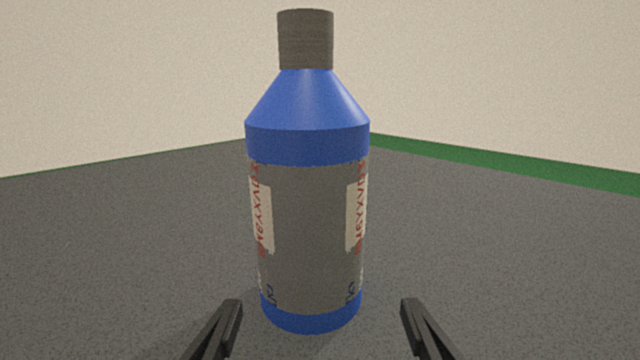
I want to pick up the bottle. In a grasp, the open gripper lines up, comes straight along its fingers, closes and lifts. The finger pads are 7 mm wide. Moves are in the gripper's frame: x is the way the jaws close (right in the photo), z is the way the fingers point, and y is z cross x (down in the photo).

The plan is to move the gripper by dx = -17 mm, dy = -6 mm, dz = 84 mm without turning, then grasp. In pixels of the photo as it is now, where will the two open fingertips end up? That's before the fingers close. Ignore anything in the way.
(248, 196) and (337, 195)

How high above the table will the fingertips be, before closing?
71 mm

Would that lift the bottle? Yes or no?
No

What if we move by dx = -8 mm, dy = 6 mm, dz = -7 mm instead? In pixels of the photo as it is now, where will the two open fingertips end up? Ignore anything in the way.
(215, 335) and (379, 334)

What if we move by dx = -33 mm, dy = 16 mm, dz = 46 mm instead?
(203, 264) and (308, 263)

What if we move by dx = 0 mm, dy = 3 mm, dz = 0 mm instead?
(243, 314) and (398, 313)

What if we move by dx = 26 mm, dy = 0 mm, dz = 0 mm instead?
(318, 306) and (475, 305)

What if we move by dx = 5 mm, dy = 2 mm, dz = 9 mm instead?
(262, 292) and (405, 291)

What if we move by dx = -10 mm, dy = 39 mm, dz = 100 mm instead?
(269, 245) and (345, 245)

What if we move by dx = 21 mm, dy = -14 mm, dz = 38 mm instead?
(307, 218) and (426, 218)
